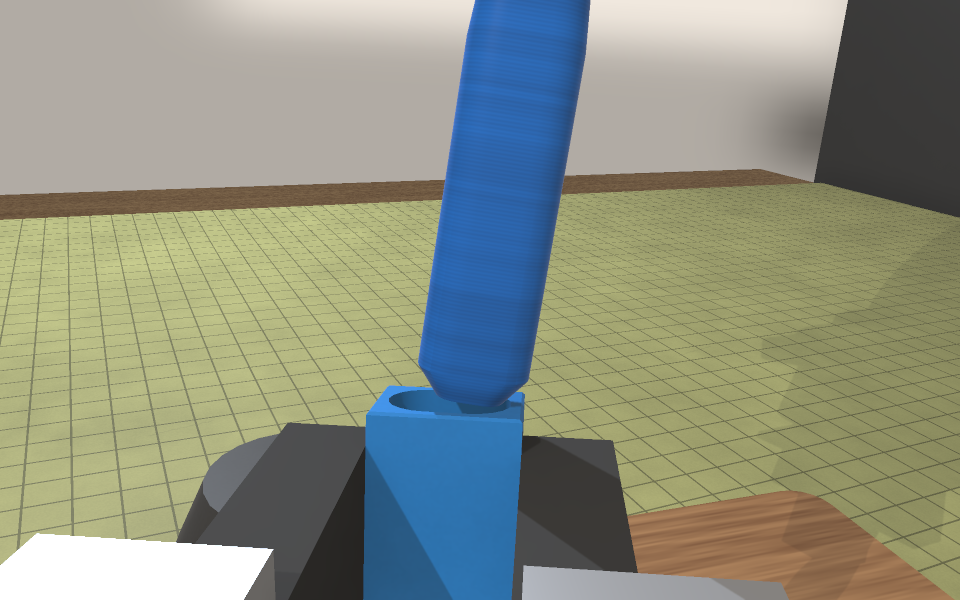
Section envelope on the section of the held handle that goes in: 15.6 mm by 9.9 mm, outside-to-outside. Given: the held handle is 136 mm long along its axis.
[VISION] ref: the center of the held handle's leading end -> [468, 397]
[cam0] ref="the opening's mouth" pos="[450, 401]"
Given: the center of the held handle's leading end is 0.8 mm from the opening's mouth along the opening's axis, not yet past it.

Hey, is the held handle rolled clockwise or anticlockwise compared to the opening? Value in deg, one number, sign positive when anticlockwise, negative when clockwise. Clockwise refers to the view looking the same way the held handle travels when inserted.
4
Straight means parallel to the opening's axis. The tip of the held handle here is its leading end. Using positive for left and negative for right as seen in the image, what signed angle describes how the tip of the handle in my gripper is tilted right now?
7°
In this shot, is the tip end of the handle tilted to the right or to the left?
It's tilted to the left.
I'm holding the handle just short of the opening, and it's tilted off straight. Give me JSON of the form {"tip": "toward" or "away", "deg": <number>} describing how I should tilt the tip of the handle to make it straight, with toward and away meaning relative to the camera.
{"tip": "toward", "deg": 3}
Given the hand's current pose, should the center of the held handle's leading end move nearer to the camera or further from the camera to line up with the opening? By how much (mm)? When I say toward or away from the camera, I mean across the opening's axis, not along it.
Further, 0.6 mm
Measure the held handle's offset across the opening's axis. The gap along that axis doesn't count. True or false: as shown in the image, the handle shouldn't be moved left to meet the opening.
False
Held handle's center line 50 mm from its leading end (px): [528, 29]
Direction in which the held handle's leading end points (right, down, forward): [-0.16, 0.97, 0.18]
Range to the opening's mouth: 11.7 cm
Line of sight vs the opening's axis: 75 deg
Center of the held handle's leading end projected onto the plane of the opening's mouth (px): [468, 402]
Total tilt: 8 deg
